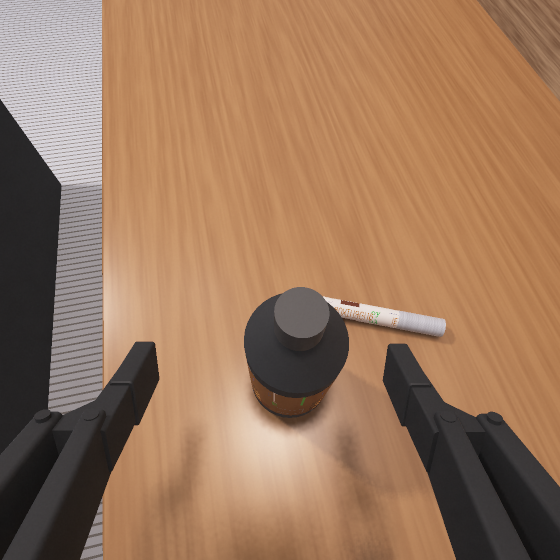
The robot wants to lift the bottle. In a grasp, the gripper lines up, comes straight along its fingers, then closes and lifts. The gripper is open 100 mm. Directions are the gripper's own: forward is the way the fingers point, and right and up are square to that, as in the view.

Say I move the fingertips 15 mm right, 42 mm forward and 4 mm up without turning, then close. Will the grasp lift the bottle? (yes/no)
yes

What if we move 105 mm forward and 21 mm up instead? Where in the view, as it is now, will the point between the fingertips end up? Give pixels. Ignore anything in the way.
(273, 245)

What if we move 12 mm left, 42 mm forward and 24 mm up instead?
(249, 275)

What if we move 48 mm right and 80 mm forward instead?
(348, 289)

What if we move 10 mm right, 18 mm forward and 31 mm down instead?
(290, 391)

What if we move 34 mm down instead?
(271, 422)

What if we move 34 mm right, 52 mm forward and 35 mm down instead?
(328, 361)

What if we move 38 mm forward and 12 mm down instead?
(272, 340)

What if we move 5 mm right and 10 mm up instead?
(283, 343)
